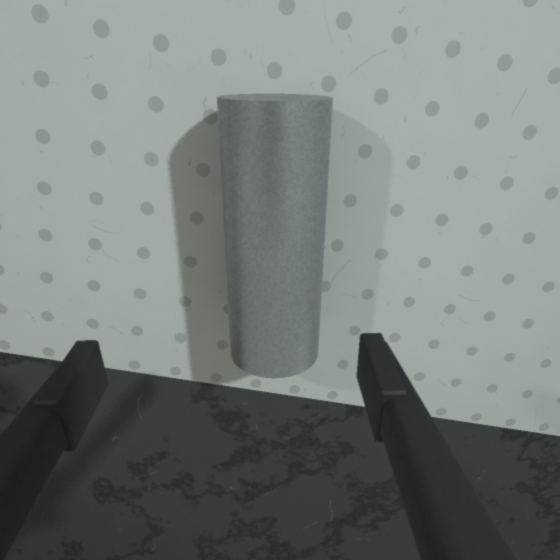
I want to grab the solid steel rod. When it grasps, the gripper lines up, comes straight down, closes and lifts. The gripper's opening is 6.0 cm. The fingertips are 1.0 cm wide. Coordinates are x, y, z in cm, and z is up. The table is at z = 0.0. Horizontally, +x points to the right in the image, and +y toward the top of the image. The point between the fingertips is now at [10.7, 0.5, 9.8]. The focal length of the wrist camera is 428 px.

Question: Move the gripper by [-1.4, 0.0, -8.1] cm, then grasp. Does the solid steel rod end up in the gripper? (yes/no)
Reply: no
